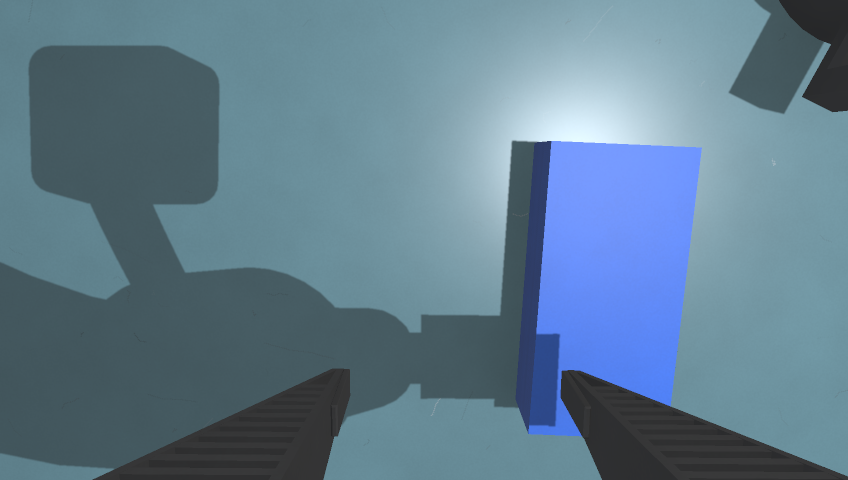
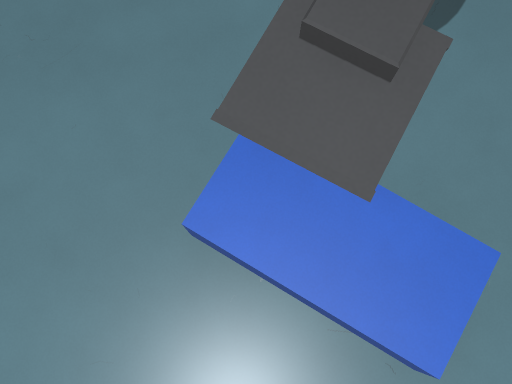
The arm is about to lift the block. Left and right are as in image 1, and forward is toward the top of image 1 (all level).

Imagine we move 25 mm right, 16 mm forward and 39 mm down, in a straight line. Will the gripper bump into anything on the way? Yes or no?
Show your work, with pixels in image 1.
Path of the gripper's tip: (455, 383) to (518, 298)
Height above the table: 51 mm to 12 mm
After 30 mm, a finger hits the block at (594, 317).
Answer: Yes
